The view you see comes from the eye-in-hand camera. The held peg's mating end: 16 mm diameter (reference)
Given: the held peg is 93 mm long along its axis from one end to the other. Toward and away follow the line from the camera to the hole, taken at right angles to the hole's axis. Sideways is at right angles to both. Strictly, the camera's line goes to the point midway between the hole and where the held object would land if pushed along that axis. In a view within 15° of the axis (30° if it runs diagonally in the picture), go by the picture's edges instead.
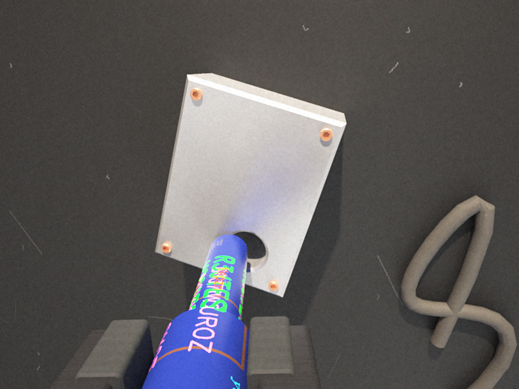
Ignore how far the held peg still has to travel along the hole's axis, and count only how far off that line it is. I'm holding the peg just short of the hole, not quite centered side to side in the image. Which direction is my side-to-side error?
Leftward.
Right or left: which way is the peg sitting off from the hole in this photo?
left
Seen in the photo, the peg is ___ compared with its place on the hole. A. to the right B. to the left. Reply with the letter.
B
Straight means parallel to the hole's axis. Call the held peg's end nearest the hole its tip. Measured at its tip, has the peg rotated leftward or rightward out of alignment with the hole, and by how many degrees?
Leftward, 8°
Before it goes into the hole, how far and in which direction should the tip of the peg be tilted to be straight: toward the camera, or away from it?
8° toward the camera
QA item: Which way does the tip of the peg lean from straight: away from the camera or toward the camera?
The tip leans 8° away from the camera.
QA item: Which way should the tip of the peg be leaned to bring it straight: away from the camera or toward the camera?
The tip should be leaned 8° toward the camera.
